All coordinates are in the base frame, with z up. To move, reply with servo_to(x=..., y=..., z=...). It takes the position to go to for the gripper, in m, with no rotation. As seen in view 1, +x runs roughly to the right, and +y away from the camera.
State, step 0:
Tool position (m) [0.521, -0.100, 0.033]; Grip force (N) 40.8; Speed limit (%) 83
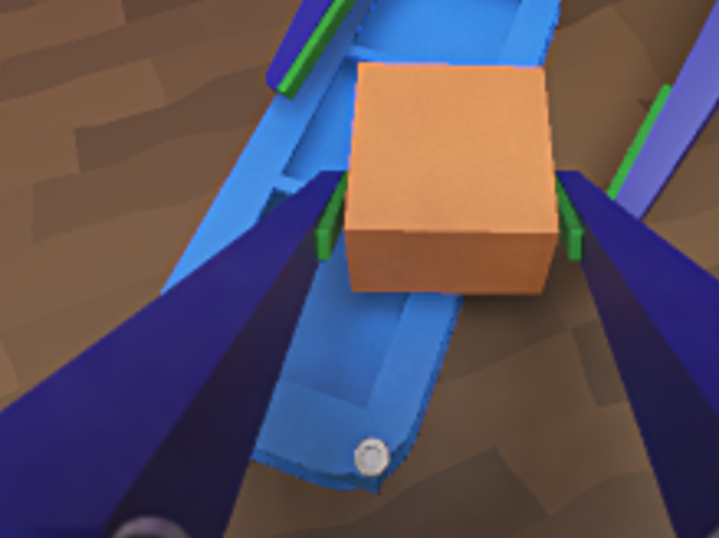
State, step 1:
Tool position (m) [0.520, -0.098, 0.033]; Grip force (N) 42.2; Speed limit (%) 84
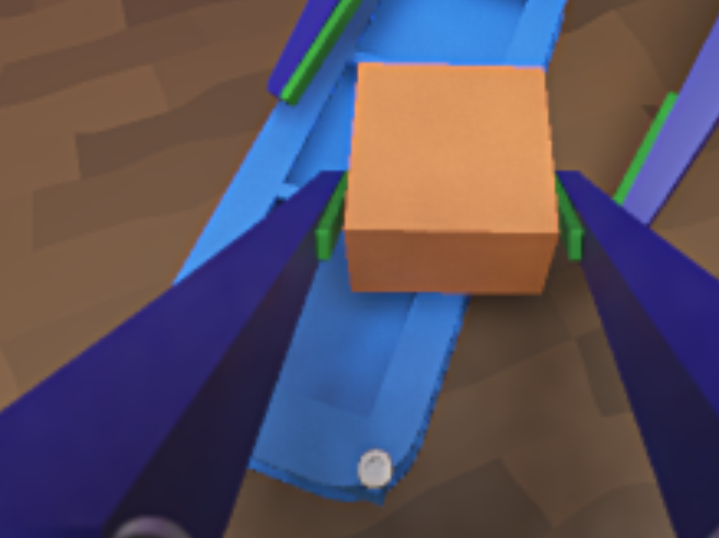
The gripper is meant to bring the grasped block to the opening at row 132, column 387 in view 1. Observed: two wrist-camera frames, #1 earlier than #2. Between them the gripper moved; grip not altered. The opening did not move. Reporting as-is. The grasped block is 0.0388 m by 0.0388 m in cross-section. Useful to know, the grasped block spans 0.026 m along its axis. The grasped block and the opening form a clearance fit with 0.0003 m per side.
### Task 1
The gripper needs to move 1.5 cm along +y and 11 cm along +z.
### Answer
servo_to(x=0.520, y=-0.083, z=0.143)
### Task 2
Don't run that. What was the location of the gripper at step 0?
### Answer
[0.521, -0.100, 0.033]
